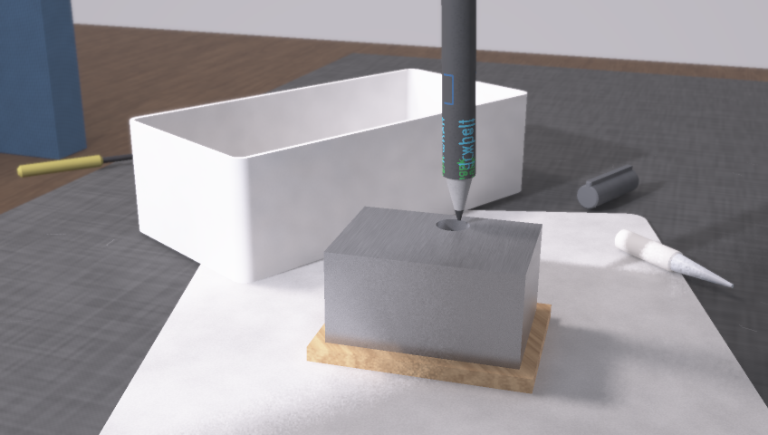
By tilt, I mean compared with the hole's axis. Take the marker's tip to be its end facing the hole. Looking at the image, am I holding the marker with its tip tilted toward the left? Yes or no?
No
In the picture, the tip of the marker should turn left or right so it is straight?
left
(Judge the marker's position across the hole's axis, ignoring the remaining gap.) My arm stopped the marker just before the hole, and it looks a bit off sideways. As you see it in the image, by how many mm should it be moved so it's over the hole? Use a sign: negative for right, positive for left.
+3 mm
